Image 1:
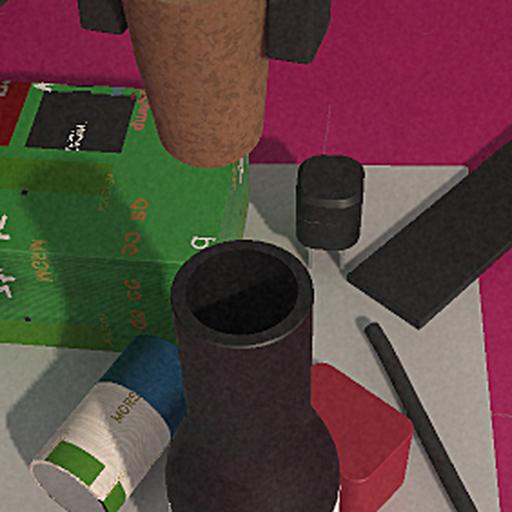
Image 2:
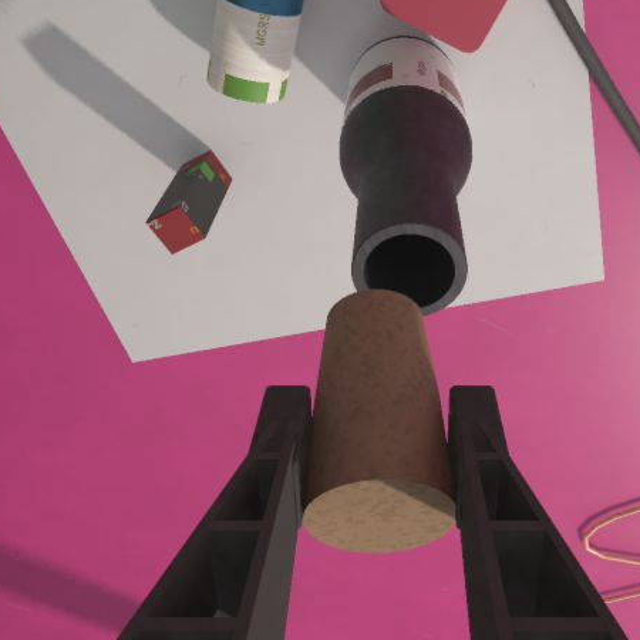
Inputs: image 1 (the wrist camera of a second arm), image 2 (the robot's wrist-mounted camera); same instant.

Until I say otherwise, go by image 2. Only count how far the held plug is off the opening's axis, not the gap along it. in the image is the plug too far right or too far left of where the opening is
too far left

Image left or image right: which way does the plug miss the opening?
Image left

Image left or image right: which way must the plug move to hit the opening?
Image right

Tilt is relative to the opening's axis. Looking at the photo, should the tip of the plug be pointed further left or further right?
It should be pointed further right.

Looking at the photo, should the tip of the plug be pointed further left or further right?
It should be pointed further right.

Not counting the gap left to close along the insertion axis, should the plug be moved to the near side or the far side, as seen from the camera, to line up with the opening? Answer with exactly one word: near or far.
far

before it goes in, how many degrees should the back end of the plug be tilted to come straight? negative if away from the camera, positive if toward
+10°

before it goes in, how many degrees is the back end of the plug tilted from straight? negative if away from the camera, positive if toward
-10°
